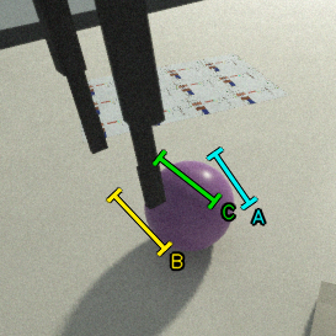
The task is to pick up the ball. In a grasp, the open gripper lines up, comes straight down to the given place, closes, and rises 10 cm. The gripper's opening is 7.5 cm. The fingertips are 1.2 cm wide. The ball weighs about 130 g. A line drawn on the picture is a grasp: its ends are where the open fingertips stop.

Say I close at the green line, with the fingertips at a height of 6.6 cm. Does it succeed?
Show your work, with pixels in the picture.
Open fingertips: [159, 157] and [214, 201]
Way in: clear.
The fingers overlap it by 0.7 cm from their tips.
They meet a corner or a slope.
That's too steep for friction to hold.
Answer: No
